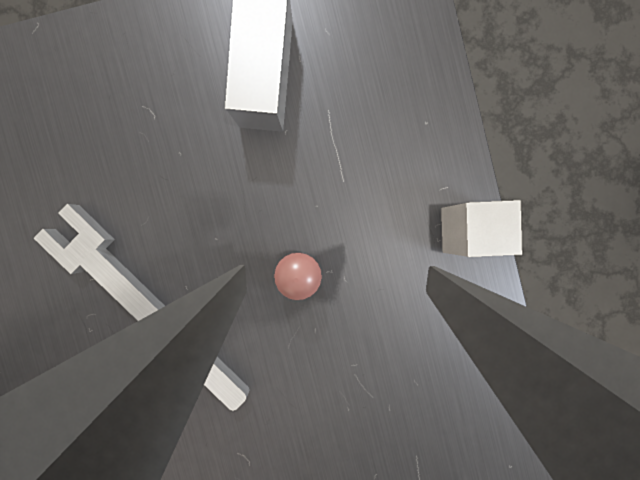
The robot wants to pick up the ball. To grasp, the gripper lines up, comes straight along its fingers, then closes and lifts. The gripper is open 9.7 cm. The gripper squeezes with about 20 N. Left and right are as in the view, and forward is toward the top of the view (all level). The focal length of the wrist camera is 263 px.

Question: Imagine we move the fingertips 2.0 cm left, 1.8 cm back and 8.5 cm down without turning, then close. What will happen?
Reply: It's held firmly, and lifts cleanly.

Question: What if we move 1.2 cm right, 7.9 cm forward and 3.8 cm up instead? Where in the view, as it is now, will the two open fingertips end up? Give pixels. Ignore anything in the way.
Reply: [249, 90] and [501, 92]

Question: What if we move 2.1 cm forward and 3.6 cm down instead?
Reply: [260, 237] and [405, 238]
